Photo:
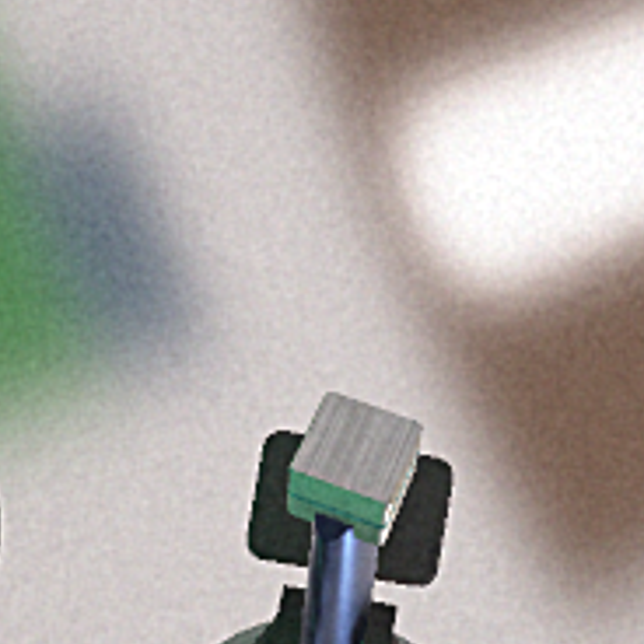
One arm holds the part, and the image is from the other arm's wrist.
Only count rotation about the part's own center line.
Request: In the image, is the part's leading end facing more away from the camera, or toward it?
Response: Toward
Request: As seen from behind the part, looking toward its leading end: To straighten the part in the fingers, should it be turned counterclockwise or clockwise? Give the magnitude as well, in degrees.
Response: Clockwise, 11.5°
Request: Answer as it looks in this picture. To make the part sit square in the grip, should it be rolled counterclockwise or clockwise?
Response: Counterclockwise
